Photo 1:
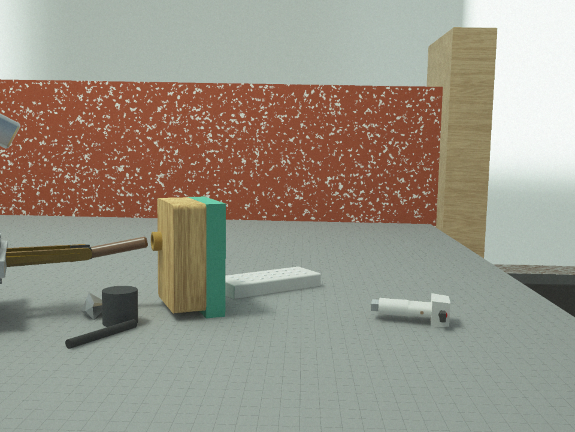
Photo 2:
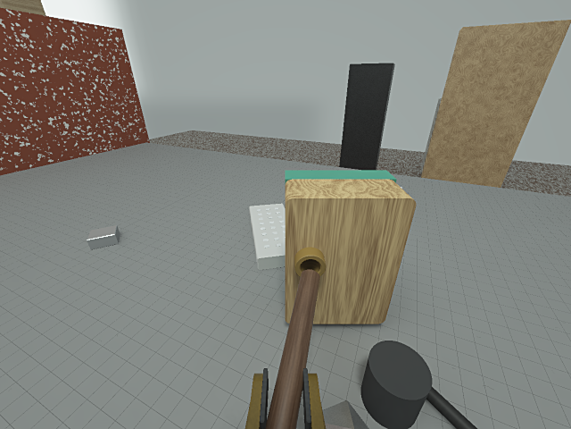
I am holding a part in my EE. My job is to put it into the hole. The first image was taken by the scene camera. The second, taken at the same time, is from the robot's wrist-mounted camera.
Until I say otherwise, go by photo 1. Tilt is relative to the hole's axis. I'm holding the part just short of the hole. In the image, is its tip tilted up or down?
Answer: Up
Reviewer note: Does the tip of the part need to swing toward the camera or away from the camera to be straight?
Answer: The tip needs to swing 15° away from the camera.
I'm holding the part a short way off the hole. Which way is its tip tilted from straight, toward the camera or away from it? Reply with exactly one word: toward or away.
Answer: toward
